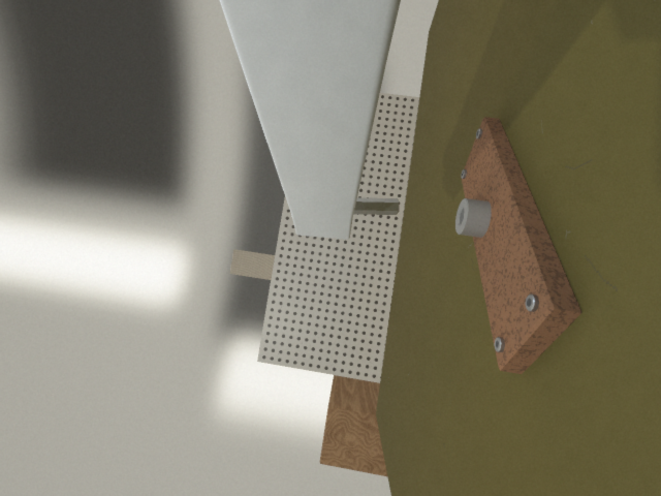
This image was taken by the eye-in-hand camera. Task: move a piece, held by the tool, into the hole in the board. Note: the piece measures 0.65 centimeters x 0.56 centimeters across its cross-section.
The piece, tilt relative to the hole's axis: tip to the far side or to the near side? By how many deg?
far side, 8 degrees
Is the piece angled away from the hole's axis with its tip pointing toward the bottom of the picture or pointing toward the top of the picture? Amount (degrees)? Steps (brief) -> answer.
Tip at (397, 206)
10 mm back along its center line: (372, 206)
If it were straight, that would be at (372, 203)
The difference has a component of 2.9 px toward the bottom of the picture
At about 2.54 px/mm, that's 2.9 / 2.54 = 1.1 mm
Its tail end leans asin(1.1 / 10) = 6° that way, so its tip points toward the top of the picture
=> up, 6 degrees
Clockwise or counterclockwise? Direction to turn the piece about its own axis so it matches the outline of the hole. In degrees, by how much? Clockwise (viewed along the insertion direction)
Can't tell exactly from this view: probably between 11 degrees counterclockwise and 41 degrees counterclockwise. A closer look or another angle would help.
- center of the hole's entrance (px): (460, 216)
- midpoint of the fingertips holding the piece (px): (325, 211)
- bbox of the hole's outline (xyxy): [458, 207, 463, 224]
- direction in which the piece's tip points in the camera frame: [1.00, 0.02, 0.05]
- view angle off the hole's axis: 75 degrees
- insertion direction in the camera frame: [0.99, 0.15, -0.07]
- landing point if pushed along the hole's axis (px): (461, 215)
